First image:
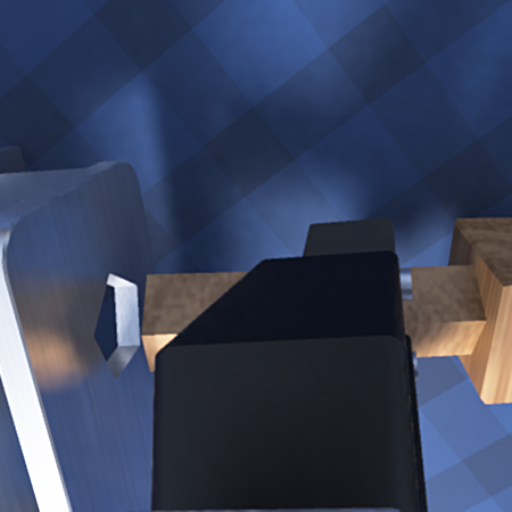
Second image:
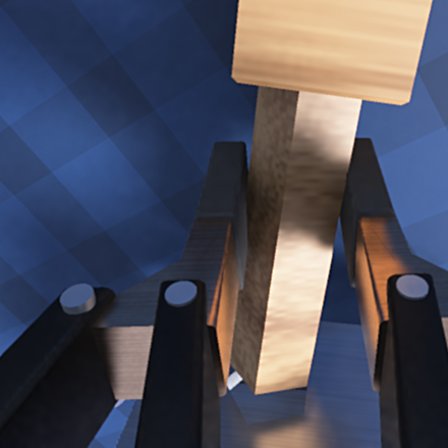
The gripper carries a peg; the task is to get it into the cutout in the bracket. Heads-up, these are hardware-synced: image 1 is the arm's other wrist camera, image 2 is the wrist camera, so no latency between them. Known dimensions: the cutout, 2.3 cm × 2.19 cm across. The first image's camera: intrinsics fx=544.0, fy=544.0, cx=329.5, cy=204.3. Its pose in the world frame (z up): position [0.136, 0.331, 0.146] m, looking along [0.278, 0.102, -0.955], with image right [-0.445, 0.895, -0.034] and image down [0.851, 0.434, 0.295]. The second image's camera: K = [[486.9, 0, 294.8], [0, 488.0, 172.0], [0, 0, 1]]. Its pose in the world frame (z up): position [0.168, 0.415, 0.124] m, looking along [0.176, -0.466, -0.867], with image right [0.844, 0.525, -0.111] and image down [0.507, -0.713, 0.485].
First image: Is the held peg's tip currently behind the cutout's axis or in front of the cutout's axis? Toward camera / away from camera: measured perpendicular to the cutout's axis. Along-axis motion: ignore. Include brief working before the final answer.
The first image: leading end at [151, 318], cutout at [120, 323]
The second image: leading end at [270, 363], cutout at [269, 385]
Let g be the gap along the axis, d the offset away from the first image's camera, and s the offset downward in the first image
s ≈ -0.8 mm
In the first image it looks 6.5 mm out along the axis: 0.91 g + 0.41 d = 6.5
In the second image it looks 0.2 mm across the axis (right is positive): 0.61 d + 0.79 s = 0.2
Solving: g = 6.5 mm, d = 1.4 mm
=> Behind

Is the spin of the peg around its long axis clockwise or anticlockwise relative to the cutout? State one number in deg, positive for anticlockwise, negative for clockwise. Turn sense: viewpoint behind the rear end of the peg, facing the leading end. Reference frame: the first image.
7

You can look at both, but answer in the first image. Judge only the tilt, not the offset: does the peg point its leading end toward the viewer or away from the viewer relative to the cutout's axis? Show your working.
If it were straight, the peg would be seen about 68° from end-on
It's seen about 80° from end-on
Its rear end leans 80 - 68 = 12° away from the viewer, so its leading end points toward the viewer
=> Toward

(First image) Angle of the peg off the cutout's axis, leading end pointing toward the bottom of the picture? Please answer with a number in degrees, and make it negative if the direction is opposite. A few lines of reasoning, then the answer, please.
Leading end at [151, 318]
50 mm back along its center line: [371, 309]
If it were straight, that would be at [376, 306]
The difference has a component of 3.0 px toward the bottom of the picture
At about 4.49 px/mm, that's 3.0 / 4.49 = 0.7 mm
Its rear end leans asin(0.7 / 50) = 1° that way, so its leading end points toward the top of the picture
=> -1

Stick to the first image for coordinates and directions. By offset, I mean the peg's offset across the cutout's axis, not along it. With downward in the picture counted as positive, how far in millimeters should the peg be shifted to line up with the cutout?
+0.8 mm

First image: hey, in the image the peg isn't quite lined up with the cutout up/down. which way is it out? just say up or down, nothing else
up

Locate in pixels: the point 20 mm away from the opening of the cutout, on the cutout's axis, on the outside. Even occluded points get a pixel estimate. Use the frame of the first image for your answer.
[209, 318]

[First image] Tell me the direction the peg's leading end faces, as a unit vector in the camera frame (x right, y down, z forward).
[-0.99, 0.01, -0.14]

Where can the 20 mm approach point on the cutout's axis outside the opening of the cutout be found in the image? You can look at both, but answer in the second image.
[269, 330]

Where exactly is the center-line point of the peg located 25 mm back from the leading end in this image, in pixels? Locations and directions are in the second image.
[283, 280]

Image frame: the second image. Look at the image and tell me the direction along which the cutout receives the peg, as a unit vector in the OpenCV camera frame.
[-0.02, 0.87, 0.49]

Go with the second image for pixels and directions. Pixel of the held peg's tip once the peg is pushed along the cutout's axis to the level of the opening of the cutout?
[270, 380]

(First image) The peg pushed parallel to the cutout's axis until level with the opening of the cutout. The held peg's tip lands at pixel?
[123, 320]

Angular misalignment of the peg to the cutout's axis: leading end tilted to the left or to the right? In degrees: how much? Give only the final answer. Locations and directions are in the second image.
8 degrees left

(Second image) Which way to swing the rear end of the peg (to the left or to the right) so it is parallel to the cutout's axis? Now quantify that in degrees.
8 degrees left

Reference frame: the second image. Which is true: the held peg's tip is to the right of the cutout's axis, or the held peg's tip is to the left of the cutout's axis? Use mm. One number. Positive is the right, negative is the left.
0.2

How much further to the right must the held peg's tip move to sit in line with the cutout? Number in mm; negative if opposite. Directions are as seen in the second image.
-0.2

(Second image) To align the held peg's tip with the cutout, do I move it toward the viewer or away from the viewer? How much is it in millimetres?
1.5 mm toward

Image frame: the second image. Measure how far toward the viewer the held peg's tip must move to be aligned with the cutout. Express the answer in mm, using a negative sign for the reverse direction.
1.5
